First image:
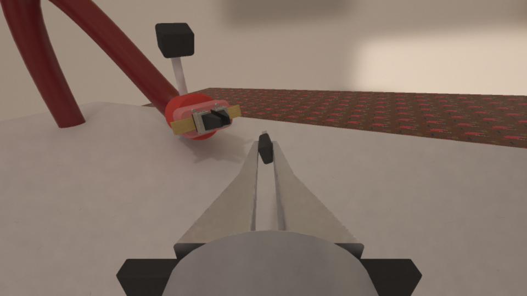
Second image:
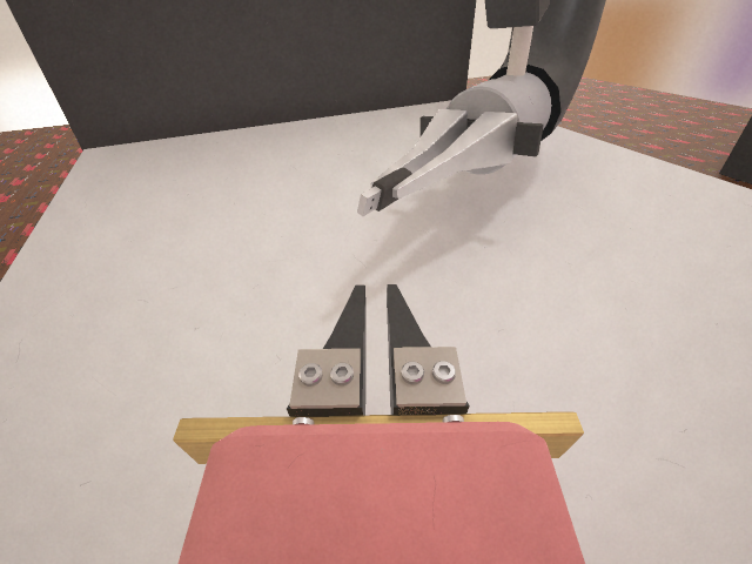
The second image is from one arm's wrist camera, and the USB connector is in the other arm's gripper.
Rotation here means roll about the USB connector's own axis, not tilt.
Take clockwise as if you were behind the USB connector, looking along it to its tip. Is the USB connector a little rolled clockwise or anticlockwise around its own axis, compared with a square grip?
Anticlockwise

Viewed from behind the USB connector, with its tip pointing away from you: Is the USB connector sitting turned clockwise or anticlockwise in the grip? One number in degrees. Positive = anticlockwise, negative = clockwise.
22

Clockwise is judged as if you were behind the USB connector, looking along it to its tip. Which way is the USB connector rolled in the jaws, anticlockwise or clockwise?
Anticlockwise

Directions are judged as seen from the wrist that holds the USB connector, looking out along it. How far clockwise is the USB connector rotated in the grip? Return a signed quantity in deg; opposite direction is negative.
-22
